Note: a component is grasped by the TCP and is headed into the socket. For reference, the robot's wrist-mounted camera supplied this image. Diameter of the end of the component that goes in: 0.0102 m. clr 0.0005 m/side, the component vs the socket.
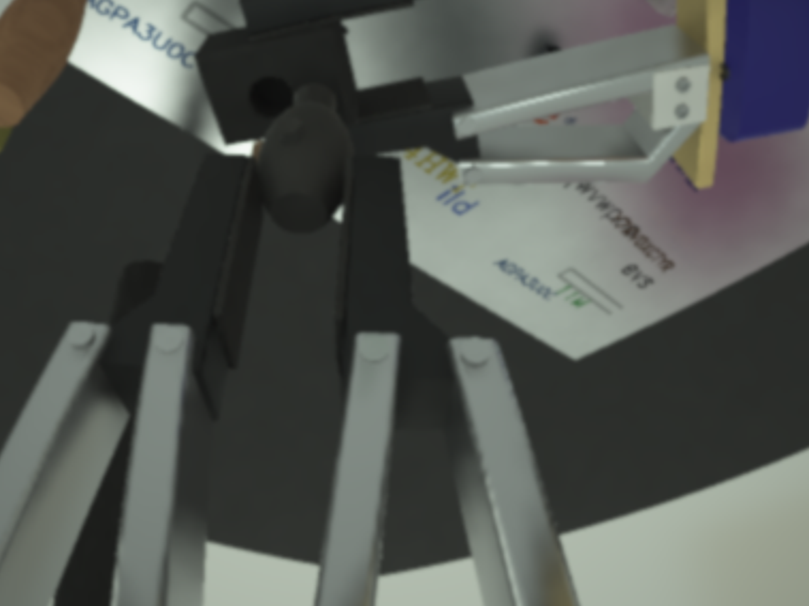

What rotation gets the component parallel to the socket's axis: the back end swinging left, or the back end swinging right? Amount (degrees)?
4° left
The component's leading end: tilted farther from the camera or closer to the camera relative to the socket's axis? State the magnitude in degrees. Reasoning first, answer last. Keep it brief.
If it were straight, the component would be seen about 28° from end-on
It's seen about 36° from end-on
Its back end leans 36 - 28 = 8° farther from the camera, so its leading end points closer to the camera
Answer: 8° closer
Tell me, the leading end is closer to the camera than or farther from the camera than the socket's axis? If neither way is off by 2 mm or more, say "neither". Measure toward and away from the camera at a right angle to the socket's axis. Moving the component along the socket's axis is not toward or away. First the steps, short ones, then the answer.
Leading end at [315, 100], socket at [272, 98]
Gap along the axis ≈ 0.9 mm
Pushed straight in, it lands at [315, 98]
Its miss has a component of 13.7 px closer to the camera
Scale that way ≈ 3.65 px/mm
Offset = 13.7 / 3.65 = 3.8 mm
Answer: Closer
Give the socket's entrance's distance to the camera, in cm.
16.5 cm
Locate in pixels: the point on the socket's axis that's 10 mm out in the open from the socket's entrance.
[264, 118]
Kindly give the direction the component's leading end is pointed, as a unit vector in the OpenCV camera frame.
[0.04, -0.73, 0.68]
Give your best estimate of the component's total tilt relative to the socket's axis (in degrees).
9
